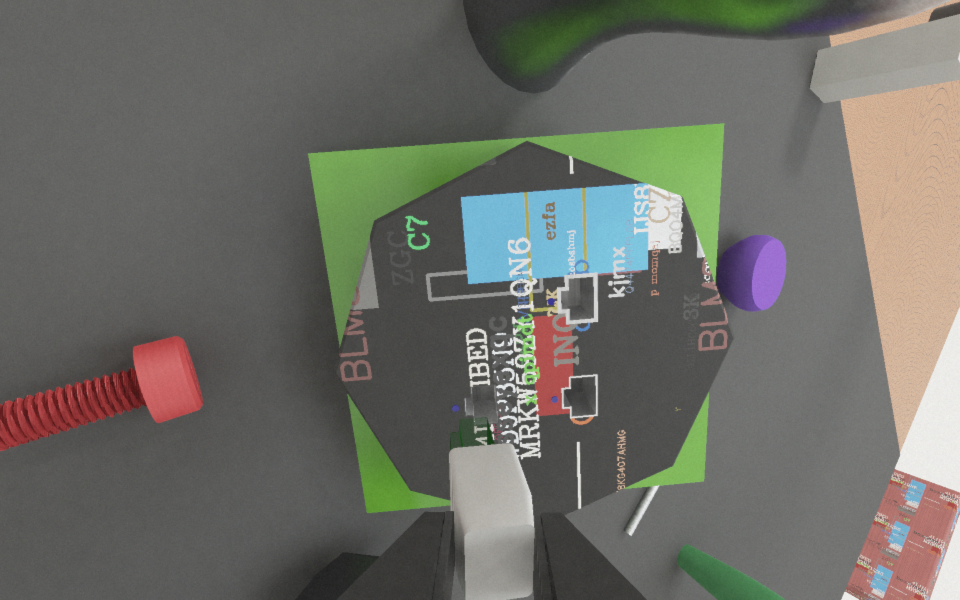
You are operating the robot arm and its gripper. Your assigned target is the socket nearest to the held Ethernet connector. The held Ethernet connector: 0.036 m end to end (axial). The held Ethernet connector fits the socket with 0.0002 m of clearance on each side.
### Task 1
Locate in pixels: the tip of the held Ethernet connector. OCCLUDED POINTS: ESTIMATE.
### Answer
(473, 439)
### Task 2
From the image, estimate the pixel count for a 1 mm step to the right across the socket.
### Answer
3.5
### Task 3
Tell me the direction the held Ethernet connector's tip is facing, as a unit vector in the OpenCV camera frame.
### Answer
[-0.15, -0.26, 0.95]
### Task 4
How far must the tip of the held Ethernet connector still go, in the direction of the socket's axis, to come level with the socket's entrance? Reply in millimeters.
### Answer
22.9 mm
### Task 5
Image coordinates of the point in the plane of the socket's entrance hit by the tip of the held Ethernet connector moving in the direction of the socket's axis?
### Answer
(471, 395)
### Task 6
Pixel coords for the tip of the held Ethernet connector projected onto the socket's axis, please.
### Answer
(488, 450)
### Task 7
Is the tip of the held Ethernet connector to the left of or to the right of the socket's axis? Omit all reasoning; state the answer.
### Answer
Left
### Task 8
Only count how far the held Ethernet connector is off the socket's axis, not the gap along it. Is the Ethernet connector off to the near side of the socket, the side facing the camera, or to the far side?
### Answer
near
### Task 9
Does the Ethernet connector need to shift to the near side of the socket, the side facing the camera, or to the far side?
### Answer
far
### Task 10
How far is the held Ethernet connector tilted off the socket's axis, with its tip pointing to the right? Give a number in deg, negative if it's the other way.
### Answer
-6
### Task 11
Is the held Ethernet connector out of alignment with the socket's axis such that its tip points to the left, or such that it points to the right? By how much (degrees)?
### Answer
Left, 6 degrees
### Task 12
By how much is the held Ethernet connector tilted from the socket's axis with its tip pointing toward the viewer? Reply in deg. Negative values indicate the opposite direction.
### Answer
1
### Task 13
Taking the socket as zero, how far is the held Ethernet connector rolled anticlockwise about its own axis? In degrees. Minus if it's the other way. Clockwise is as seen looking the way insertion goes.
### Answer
-4
